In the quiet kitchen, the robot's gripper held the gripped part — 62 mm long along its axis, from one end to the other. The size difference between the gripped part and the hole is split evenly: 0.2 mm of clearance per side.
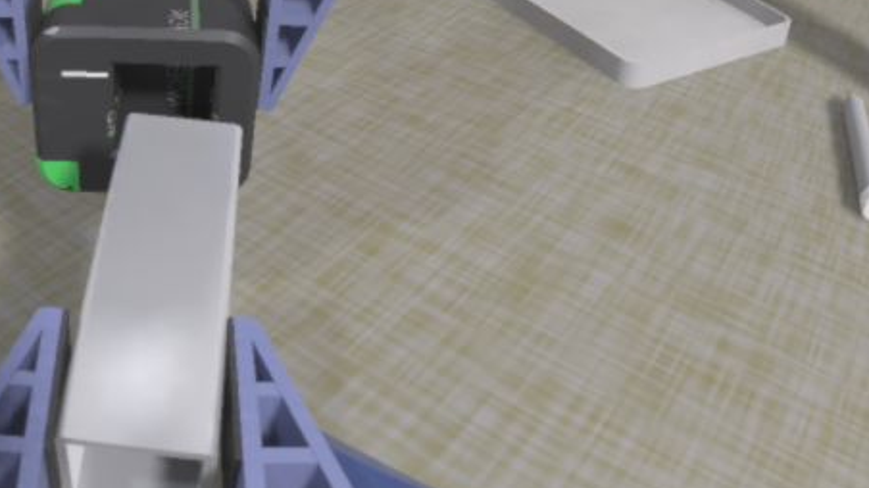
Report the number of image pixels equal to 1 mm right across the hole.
4.9
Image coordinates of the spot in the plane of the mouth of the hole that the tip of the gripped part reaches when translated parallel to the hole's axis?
(182, 97)
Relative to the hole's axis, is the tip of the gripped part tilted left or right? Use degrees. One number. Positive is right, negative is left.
5
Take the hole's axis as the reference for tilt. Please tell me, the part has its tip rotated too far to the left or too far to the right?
Too far to the right.
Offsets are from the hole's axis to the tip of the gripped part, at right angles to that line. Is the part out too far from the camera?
No
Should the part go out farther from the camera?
Yes
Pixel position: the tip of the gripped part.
(181, 162)
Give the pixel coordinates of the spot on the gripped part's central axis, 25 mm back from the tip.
(165, 268)
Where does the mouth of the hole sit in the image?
(163, 112)
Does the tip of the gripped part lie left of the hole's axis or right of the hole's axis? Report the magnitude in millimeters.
3.7 mm right
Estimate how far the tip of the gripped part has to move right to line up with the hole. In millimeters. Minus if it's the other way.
-3.7
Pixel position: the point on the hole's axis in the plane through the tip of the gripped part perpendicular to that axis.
(160, 178)
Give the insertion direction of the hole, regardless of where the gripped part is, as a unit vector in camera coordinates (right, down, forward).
[-0.05, -0.59, 0.81]
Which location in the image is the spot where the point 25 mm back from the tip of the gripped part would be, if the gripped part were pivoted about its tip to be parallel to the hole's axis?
(180, 255)
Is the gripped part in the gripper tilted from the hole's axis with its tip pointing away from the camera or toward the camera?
toward
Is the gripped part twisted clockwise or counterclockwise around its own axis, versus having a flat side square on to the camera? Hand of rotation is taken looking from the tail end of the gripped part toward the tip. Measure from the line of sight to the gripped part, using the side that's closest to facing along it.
counterclockwise
